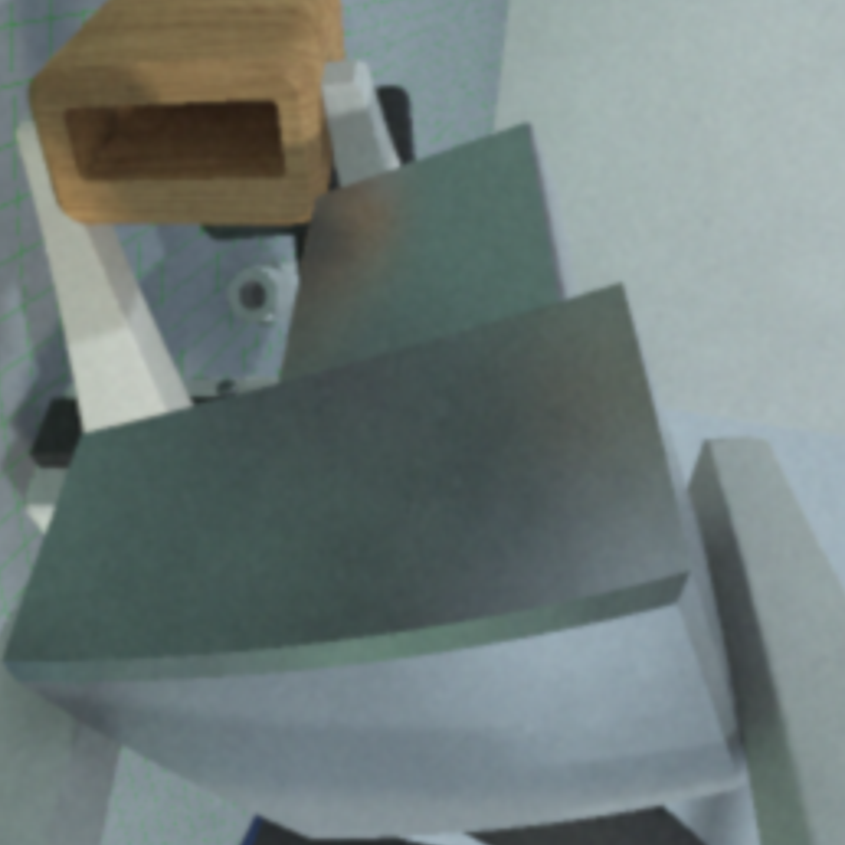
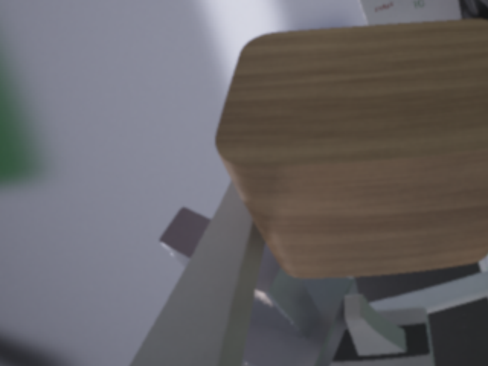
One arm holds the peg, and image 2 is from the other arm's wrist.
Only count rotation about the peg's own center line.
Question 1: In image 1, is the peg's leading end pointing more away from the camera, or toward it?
away
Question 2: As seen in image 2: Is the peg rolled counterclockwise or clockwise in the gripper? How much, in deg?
clockwise, 21.8 degrees
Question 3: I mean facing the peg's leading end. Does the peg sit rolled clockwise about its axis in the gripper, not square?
yes
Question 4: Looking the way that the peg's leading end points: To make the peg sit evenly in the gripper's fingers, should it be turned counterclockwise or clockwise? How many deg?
clockwise, 21.8 degrees
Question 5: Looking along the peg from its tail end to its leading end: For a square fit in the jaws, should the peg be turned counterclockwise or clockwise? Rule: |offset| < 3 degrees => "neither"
clockwise
